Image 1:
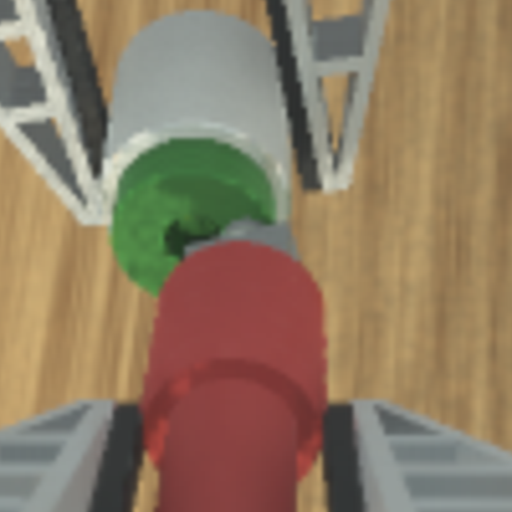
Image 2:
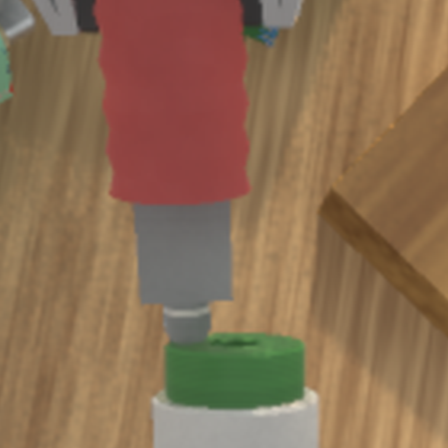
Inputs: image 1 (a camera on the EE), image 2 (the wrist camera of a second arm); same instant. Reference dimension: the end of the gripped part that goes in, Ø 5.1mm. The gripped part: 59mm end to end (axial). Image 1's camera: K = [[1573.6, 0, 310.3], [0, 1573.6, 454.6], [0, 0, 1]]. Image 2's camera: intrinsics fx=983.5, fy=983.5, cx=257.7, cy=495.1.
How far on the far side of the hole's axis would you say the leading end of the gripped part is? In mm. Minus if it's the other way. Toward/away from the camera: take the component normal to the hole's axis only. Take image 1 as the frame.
-1.0
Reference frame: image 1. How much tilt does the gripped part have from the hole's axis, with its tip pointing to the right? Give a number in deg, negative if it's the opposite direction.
2
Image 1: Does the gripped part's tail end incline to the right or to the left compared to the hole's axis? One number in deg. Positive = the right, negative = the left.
-2
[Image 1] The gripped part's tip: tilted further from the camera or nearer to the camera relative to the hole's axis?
further
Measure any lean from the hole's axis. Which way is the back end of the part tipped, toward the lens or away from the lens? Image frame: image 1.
Toward the lens
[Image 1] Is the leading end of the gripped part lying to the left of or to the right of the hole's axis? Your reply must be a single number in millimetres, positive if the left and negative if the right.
-5.0
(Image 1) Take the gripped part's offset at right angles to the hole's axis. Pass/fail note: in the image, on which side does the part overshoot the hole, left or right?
Right
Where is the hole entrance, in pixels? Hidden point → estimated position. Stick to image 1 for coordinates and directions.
(193, 242)
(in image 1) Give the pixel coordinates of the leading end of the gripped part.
(247, 239)
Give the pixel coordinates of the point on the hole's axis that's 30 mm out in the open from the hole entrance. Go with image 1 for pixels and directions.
(180, 465)
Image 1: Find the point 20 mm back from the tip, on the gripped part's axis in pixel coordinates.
(239, 344)
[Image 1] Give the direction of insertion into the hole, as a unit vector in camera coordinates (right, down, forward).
[-0.02, -0.69, 0.73]
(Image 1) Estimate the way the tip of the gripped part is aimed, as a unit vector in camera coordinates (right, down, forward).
[0.00, -0.55, 0.84]
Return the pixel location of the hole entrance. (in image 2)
(234, 342)
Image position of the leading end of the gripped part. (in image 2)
(188, 337)
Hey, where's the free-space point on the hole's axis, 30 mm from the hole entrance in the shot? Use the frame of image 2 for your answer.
(230, 41)
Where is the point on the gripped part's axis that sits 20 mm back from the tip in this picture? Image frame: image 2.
(178, 145)
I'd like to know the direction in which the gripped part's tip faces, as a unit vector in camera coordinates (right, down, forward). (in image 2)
[0.02, 0.88, 0.47]
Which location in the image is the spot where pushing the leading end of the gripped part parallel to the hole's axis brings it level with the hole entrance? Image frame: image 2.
(188, 342)
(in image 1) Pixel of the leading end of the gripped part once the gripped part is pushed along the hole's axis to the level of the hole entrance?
(247, 235)
